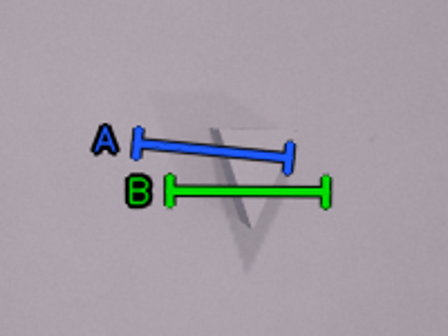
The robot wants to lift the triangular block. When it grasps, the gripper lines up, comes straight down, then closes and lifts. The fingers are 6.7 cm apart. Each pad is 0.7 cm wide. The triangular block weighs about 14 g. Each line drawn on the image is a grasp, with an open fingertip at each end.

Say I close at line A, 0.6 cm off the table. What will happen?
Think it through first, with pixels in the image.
Open fingertips: [137, 143] and [288, 158]
Way in: clear.
The fingers overlap it by 1.6 cm from their tips.
Width at the pads: 2.9 cm
Once gripped, the pads press on it about 20° from head-on.
Weight: about 14 g
Center of mass: [249, 161], 0.3 cm horizontally from the middle of where it's gripped
The pads can hold that.
Answer: It's held firmly, and lifts cleanly.
